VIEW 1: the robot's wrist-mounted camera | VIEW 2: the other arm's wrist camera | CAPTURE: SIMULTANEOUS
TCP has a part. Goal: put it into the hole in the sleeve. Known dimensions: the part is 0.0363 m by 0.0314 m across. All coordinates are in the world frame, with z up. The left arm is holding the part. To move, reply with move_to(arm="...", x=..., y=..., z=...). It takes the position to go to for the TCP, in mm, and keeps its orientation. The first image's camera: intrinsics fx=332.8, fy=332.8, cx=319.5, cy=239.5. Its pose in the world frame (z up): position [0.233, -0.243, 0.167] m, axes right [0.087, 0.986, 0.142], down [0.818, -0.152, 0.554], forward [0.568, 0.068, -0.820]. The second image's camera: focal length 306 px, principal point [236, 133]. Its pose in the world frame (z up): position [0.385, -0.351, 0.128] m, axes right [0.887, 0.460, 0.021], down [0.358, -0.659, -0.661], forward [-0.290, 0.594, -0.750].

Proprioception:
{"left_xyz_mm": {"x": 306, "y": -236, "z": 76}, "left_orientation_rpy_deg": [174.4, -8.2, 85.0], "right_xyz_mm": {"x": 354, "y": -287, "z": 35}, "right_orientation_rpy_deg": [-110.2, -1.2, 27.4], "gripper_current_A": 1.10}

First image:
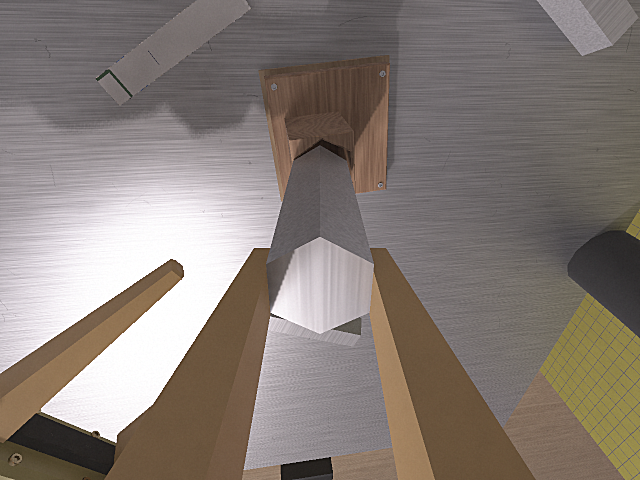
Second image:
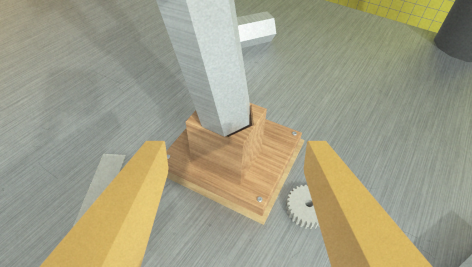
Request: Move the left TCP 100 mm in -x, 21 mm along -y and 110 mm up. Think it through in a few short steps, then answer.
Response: Now at {"x": 306, "y": -236, "z": 76}
Move by {"x": -100, "y": -21, "z": 110}
x: 306 - 100 = 206
y: -236 - 21 = -257
z: 76 + 110 = 186
Final answer: move_to(arm="left", x=206, y=-257, z=186)
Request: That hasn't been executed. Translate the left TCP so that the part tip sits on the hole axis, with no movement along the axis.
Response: move_to(arm="left", x=305, y=-233, z=76)
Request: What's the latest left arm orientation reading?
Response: [174.4, -8.2, 85.0]
